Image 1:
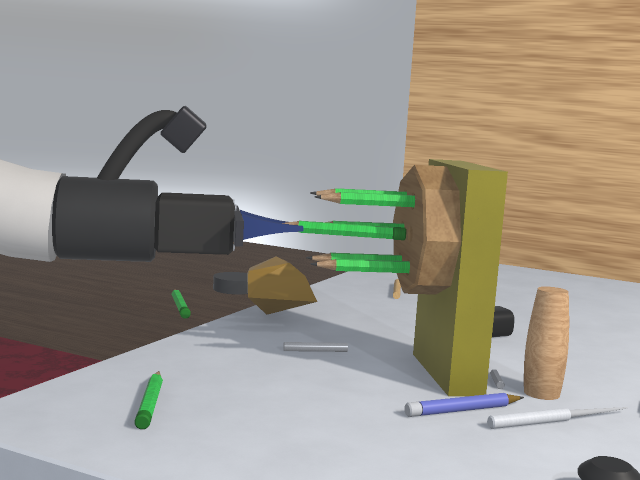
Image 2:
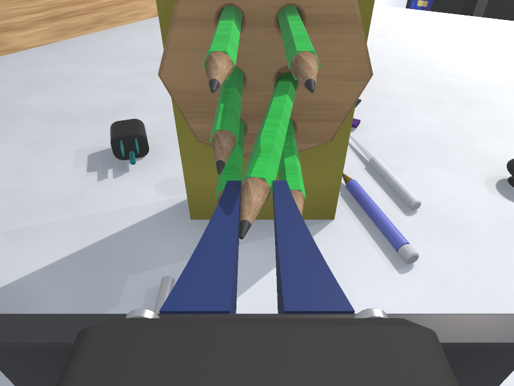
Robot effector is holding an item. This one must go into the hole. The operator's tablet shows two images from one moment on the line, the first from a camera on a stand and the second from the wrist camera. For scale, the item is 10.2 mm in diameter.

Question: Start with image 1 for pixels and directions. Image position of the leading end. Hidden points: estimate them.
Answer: (405, 234)
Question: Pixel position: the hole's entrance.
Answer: (410, 234)
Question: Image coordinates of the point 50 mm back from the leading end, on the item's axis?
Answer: (342, 229)
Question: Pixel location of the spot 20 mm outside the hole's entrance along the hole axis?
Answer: (385, 233)
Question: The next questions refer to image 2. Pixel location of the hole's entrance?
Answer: (287, 80)
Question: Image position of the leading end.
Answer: (287, 82)
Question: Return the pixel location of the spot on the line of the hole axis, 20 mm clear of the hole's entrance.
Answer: (290, 97)
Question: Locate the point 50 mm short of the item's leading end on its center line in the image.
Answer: (272, 132)
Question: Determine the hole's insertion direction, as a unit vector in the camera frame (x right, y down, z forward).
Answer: [0.00, -0.62, 0.78]
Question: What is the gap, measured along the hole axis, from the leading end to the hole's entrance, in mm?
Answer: 3.5 mm
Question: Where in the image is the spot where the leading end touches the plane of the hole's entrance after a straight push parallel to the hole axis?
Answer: (286, 79)
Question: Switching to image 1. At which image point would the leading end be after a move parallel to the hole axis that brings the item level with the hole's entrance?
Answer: (410, 234)
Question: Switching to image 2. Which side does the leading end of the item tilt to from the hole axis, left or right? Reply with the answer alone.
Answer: right
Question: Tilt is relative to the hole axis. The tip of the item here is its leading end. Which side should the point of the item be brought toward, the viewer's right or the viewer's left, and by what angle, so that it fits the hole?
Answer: The viewer's left, 10°
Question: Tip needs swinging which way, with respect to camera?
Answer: Toward the camera.
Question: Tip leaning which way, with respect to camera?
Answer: Away from the camera.
